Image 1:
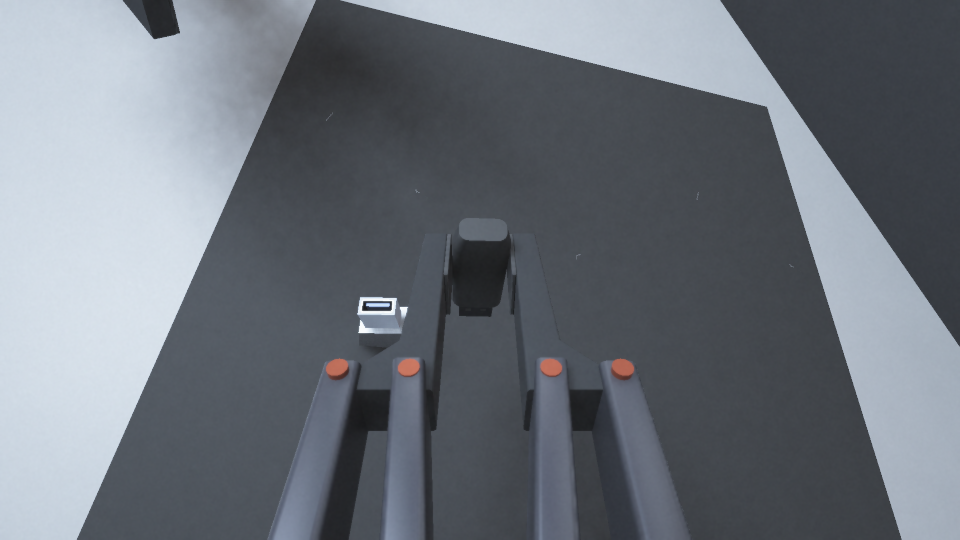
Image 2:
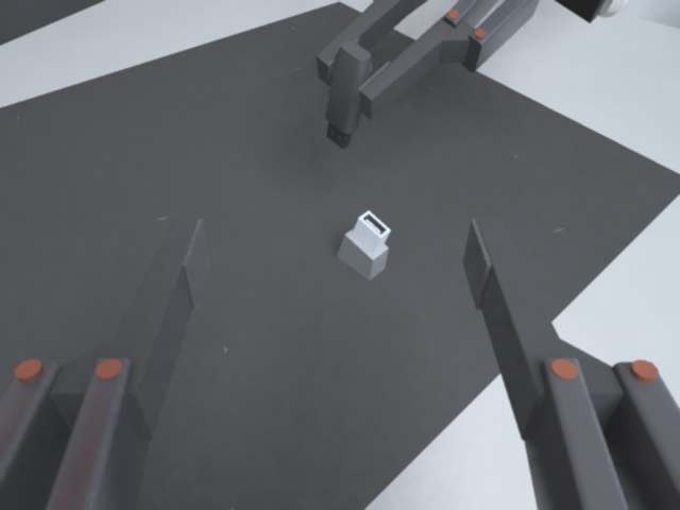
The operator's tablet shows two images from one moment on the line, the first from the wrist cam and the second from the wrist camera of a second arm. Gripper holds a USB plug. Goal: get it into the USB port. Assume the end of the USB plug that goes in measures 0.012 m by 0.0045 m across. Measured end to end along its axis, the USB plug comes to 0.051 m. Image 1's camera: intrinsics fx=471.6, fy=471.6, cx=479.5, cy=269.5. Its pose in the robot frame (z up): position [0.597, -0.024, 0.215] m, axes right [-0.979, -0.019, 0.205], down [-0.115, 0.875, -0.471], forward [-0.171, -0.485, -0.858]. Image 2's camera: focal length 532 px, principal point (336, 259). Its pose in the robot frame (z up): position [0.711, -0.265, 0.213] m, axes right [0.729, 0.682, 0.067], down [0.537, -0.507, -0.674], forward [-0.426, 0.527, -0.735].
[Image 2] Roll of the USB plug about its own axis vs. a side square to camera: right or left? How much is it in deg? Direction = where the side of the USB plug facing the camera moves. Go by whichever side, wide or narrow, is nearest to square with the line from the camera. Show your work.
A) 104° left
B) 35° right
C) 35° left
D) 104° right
Across its tip, its midline runs from (328, 134) to (346, 148)
Square to the camera, that would run from (325, 138) to (349, 143)
So it's rolled about 35° left
So: C
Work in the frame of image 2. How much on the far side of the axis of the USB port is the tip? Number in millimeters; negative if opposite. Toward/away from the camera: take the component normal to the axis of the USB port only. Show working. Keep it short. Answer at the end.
Image 2: tip at (337, 141), USB port at (374, 224)
Image 1: tip at (475, 311), USB port at (377, 306)
Let g be the gap along the axis, d the offset away from image 2's camera, and s the offset to the right in image 2
s ≈ -31.6 mm
In image 2 it looks 30.0 mm out along the axis: 0.66 g + 0.75 d + 0.07 s = 30.0
In image 1 it looks -16.6 mm out along the axis: 0.46 g - 0.89 d + 0.01 s = -16.6
Solving: g = 17.6 mm, d = 27.4 mm
So: 27.4
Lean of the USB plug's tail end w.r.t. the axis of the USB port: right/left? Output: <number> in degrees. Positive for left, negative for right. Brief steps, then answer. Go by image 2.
Tip at (337, 141)
50 mm back along its center line: (355, 53)
If it were straight, that would be at (363, 55)
The difference has a component of 7.7 px left
At about 2.37 px/mm, that's 7.7 / 2.37 = 3.2 mm
Its tail end leans asin(3.2 / 50) = 4° that way, so its tip points right
So: 4
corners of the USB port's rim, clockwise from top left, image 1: (363, 300), (392, 300), (391, 311), (361, 311)
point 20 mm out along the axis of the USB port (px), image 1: (367, 283)
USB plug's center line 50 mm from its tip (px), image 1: (482, 232)
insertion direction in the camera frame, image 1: [0.00, 0.48, 0.87]
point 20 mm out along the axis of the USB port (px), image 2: (386, 198)
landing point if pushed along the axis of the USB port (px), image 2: (330, 165)
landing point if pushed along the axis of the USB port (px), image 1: (475, 328)
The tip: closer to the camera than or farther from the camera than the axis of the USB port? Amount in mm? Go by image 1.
closer, 21.0 mm
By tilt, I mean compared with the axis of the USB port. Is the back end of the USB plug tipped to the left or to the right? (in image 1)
right
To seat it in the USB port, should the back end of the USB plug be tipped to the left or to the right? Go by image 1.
left
